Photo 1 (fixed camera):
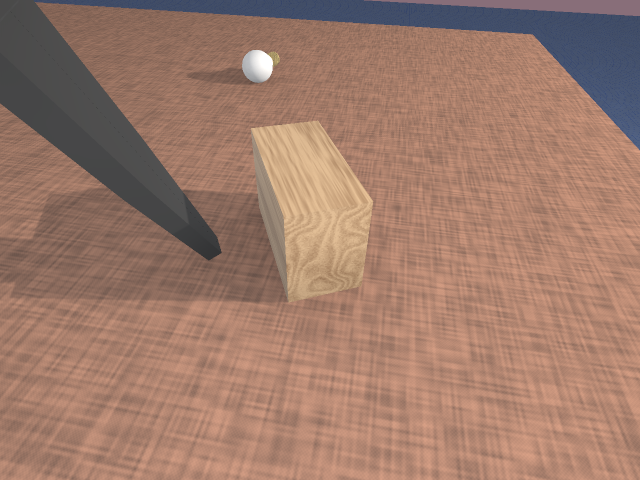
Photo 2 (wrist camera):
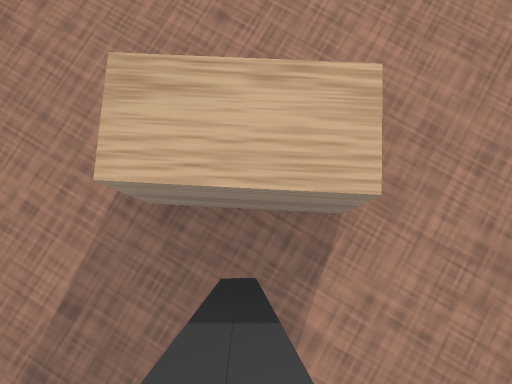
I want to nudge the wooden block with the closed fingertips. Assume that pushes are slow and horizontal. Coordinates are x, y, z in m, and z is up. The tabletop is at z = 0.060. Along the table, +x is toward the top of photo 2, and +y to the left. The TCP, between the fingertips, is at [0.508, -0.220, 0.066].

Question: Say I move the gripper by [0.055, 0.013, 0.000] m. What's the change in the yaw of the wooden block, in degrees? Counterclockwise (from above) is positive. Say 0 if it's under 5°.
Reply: -31

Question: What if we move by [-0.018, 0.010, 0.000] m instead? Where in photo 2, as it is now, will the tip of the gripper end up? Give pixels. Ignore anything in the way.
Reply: [212, 336]
